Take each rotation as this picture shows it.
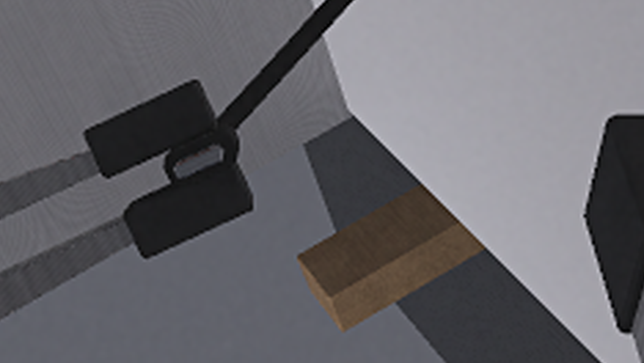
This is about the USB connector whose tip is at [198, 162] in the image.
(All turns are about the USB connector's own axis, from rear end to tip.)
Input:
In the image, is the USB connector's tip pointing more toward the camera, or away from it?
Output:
Toward
